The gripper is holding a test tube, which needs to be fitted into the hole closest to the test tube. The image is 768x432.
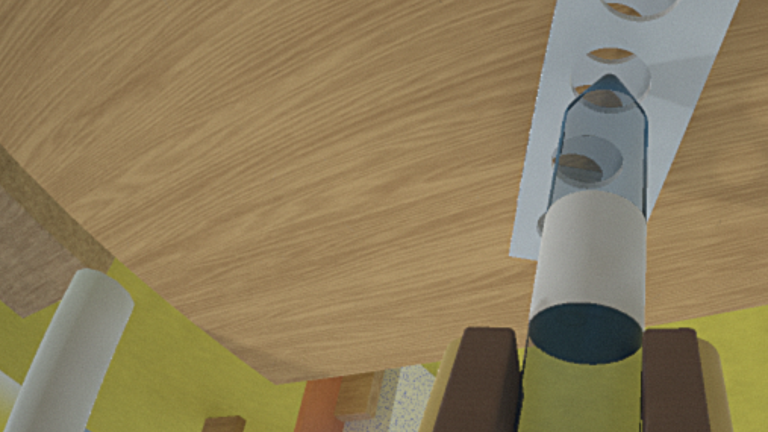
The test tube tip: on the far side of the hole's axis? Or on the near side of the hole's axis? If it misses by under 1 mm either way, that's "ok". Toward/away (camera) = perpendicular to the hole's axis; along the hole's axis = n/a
near side
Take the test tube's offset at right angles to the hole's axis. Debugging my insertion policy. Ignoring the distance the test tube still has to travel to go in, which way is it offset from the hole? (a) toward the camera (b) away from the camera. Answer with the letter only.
a
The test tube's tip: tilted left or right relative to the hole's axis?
right
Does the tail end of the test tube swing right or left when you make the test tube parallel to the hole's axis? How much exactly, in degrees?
right, 2°
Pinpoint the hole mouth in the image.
(610, 81)
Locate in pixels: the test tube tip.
(609, 81)
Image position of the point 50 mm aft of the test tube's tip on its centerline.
(598, 200)
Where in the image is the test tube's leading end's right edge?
(619, 82)
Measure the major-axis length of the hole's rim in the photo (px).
81 px
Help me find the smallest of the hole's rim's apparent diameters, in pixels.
66 px
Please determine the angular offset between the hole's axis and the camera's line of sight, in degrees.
34°
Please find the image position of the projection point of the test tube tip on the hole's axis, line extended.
(610, 86)
